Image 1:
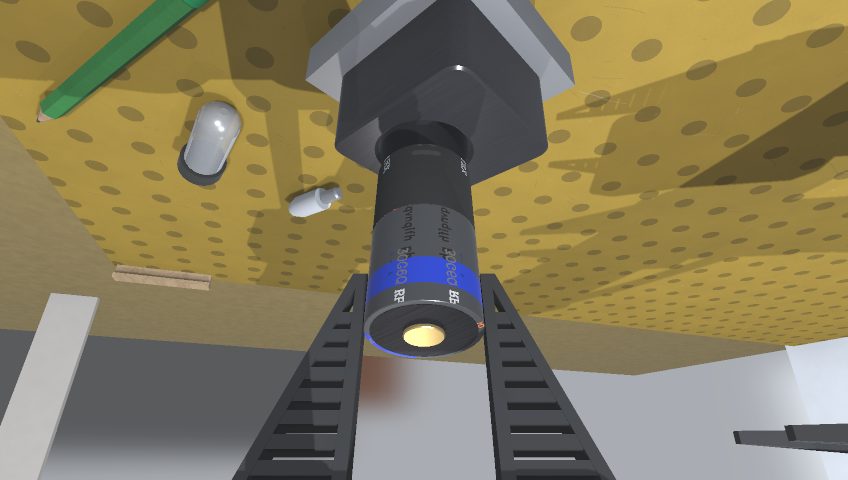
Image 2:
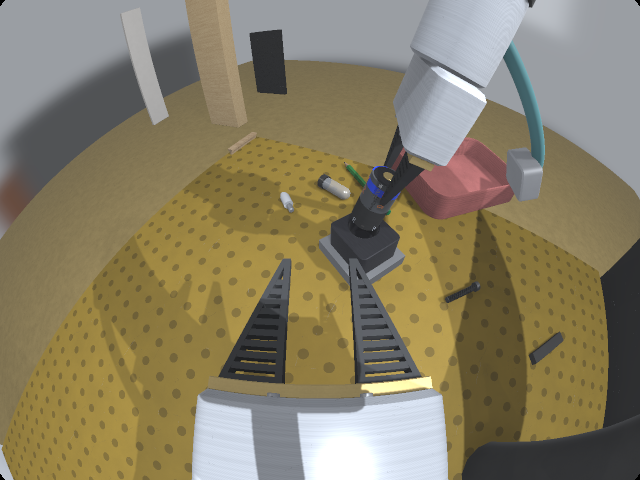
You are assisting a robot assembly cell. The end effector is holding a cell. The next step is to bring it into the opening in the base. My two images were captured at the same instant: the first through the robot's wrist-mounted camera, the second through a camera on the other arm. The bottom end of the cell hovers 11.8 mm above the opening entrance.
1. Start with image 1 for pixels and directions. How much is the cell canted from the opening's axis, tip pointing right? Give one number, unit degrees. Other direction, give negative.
-1
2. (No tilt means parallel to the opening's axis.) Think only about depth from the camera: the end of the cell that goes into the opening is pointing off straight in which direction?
Away from the camera
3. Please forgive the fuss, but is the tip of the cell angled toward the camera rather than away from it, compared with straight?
No
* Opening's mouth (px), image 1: (424, 152)
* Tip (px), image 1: (423, 179)
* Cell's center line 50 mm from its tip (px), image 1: (423, 298)
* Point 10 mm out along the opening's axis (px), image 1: (423, 175)
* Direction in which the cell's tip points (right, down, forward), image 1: [0.00, -0.77, 0.64]
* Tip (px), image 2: (365, 218)
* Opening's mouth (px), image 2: (363, 225)
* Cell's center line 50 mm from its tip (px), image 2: (384, 185)
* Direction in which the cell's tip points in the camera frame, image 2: [-0.23, 0.57, 0.79]
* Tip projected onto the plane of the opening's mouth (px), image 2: (364, 225)
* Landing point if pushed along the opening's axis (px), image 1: (424, 152)
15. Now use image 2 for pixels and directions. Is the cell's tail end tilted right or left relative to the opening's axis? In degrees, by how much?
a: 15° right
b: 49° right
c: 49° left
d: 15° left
a
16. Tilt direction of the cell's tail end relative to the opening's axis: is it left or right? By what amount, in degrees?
Right, 15°
